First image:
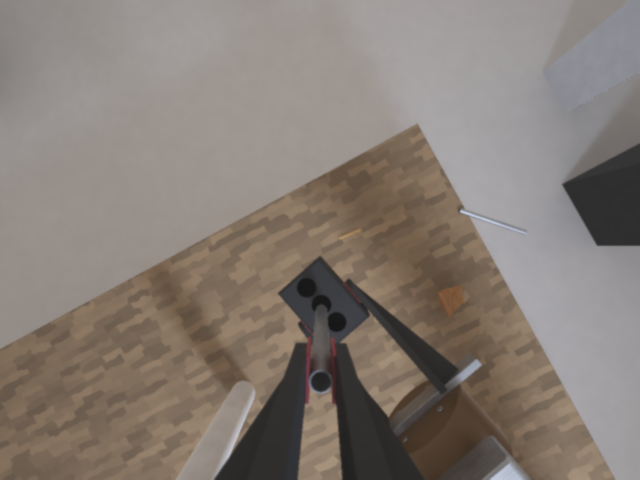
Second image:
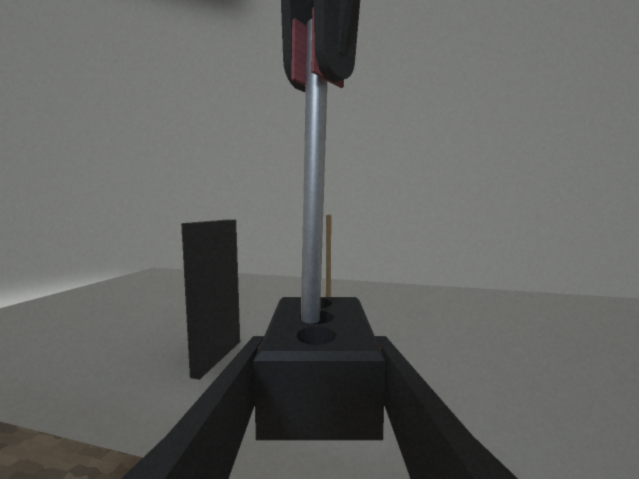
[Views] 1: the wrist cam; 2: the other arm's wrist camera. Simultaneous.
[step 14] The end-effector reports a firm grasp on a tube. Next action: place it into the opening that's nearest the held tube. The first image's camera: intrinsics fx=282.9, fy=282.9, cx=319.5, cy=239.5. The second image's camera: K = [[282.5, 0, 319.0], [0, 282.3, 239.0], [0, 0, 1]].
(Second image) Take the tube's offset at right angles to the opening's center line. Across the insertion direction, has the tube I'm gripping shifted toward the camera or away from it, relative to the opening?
It has shifted toward the camera.
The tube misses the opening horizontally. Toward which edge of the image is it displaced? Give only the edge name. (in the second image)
left
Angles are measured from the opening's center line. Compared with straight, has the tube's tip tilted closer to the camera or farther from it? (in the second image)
Farther from the camera.
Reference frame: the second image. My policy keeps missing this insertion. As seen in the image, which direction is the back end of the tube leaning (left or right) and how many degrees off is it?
Right, 2 degrees
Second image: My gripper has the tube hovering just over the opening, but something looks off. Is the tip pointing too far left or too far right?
Too far left.
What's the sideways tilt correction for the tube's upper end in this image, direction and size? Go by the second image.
Left, 2°
